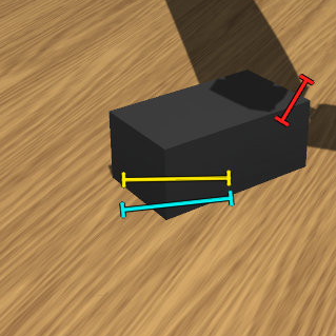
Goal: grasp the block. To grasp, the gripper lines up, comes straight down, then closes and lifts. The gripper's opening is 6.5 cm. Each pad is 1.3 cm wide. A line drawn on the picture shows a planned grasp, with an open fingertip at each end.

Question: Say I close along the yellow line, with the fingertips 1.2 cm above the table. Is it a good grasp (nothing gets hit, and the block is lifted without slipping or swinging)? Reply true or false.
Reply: false
